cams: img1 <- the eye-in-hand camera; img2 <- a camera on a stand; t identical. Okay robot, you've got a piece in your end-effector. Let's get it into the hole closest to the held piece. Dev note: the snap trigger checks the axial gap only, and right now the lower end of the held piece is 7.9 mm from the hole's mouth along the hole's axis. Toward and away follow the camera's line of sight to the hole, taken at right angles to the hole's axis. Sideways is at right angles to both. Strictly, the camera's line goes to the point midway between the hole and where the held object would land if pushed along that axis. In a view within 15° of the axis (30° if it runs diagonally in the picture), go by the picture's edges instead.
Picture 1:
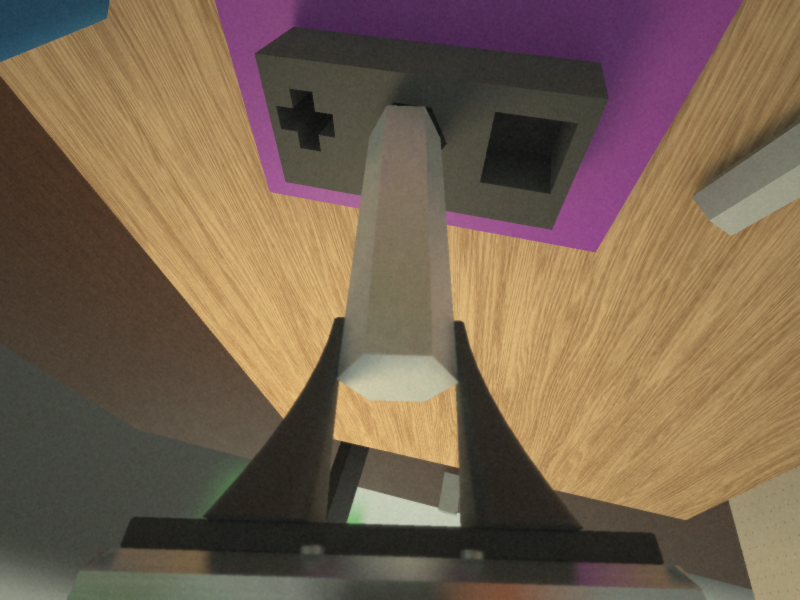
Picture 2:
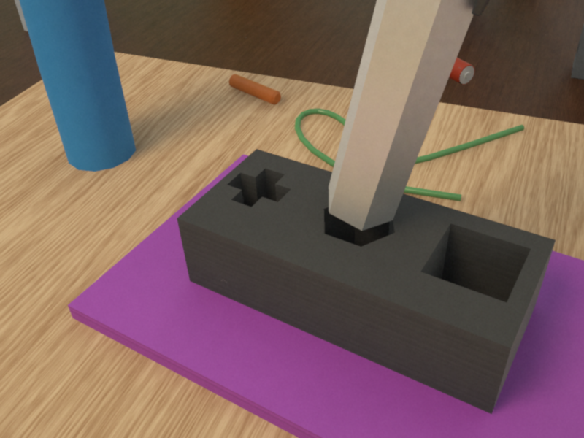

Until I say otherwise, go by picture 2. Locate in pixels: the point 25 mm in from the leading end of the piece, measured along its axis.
[371, 167]
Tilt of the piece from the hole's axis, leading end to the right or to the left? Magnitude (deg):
left, 11.0°
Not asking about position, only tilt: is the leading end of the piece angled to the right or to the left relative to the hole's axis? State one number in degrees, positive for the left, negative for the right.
11.0
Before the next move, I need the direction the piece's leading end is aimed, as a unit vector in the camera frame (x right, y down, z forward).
[-0.13, 0.66, 0.74]
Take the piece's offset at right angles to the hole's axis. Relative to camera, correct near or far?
Near
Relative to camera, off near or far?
Far
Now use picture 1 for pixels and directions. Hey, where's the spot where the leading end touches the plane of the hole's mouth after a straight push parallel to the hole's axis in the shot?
[408, 130]
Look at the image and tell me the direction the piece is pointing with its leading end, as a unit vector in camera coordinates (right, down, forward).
[0.02, -0.80, 0.60]
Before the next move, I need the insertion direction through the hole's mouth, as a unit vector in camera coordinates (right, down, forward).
[0.25, -0.75, 0.62]
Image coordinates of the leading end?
[404, 137]
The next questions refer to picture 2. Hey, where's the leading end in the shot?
[360, 203]
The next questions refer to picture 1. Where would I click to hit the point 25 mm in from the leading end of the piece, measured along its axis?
[404, 165]
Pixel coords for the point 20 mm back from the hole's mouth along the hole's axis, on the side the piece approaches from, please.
[401, 156]
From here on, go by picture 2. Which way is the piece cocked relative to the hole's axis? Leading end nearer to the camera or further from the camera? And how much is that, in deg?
further, 7.9°
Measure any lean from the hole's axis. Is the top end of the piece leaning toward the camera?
Yes
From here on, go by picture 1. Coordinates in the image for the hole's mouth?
[410, 137]
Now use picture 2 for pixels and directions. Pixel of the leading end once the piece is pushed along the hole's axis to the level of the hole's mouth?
[359, 215]
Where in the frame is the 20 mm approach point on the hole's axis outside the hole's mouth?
[359, 188]
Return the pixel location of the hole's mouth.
[358, 220]
